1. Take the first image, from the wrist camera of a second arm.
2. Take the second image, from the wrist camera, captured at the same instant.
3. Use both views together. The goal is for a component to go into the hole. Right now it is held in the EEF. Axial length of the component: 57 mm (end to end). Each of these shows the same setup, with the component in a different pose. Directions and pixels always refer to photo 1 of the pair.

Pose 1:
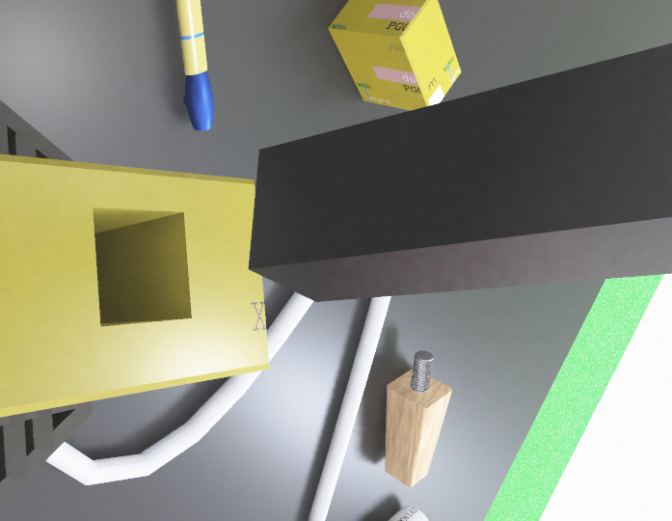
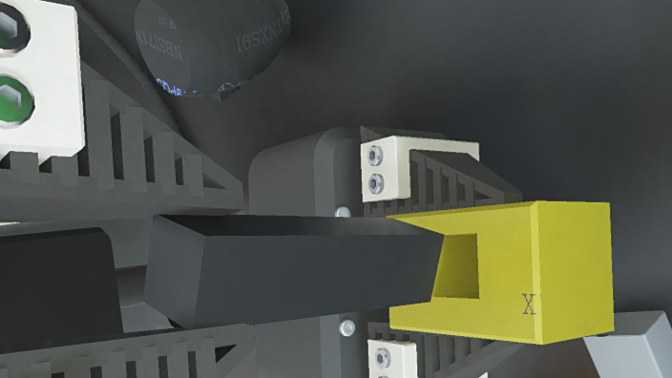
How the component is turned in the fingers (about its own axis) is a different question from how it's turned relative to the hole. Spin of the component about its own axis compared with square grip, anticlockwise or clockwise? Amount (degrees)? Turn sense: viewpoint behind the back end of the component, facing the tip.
clockwise, 21 degrees
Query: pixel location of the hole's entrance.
x=144, y=265
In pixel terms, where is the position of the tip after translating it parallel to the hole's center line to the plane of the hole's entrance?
x=182, y=248

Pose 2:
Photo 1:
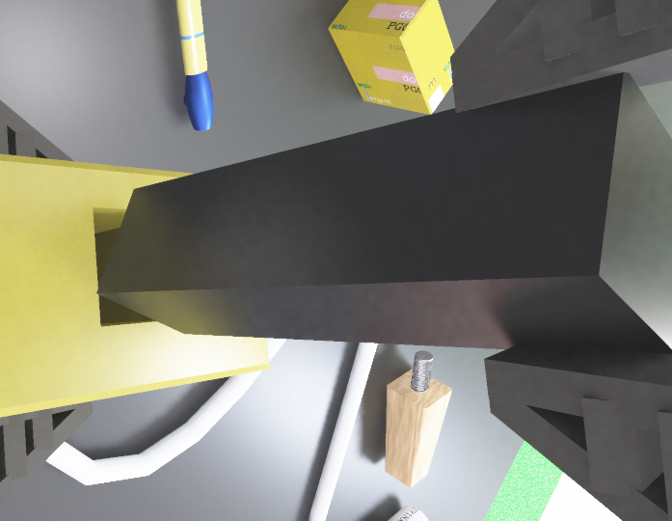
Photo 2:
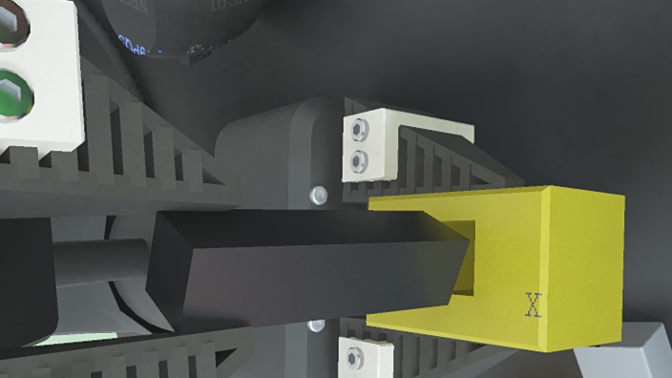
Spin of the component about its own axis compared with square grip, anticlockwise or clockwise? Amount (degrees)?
clockwise, 31 degrees
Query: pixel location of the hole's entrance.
x=144, y=265
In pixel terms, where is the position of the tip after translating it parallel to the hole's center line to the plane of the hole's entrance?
x=144, y=265

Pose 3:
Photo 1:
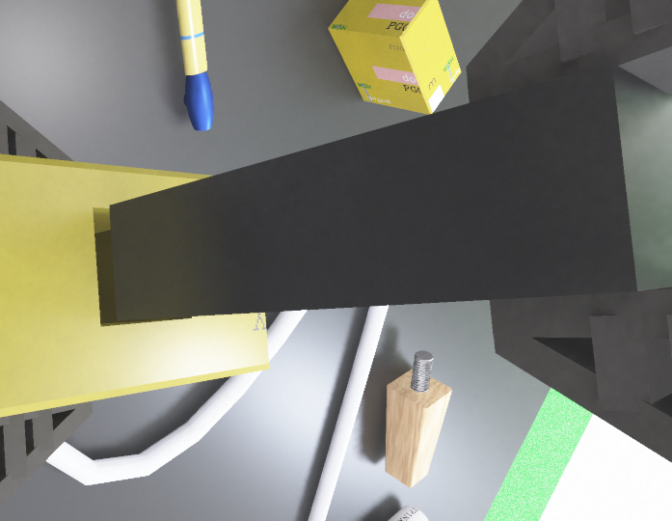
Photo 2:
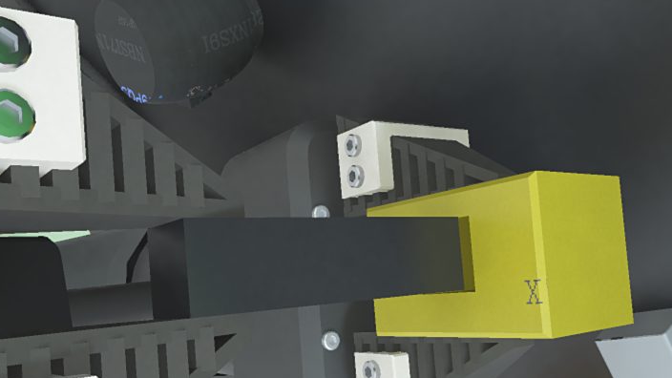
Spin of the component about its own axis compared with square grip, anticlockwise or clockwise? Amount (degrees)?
0 degrees
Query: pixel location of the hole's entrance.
x=144, y=265
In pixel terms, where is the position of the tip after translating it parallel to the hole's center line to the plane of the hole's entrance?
x=145, y=264

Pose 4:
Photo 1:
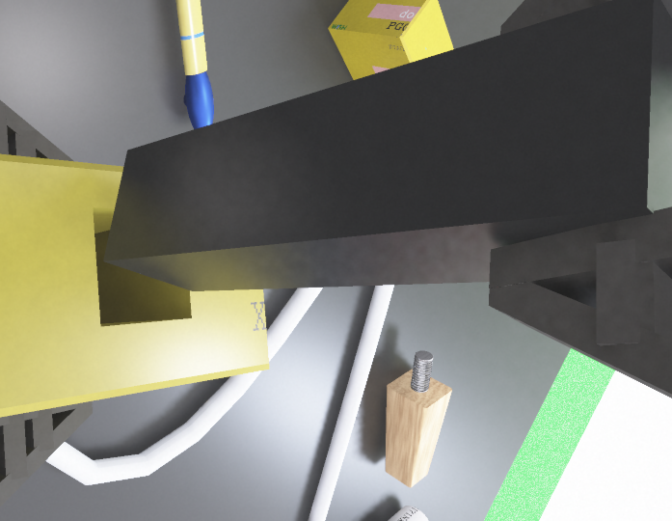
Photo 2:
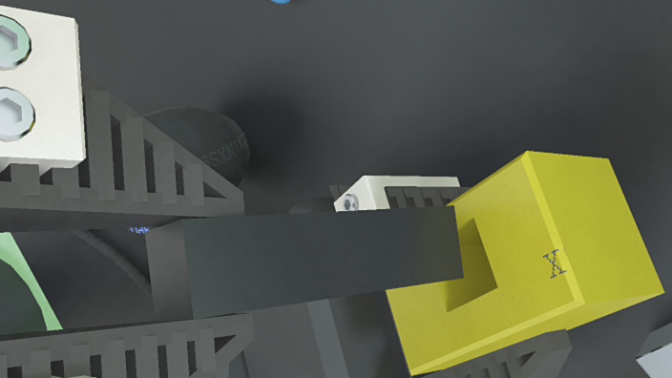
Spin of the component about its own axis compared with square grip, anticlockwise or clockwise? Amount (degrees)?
anticlockwise, 1 degree
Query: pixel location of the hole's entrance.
x=144, y=265
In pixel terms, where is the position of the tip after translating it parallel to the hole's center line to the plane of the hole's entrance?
x=138, y=228
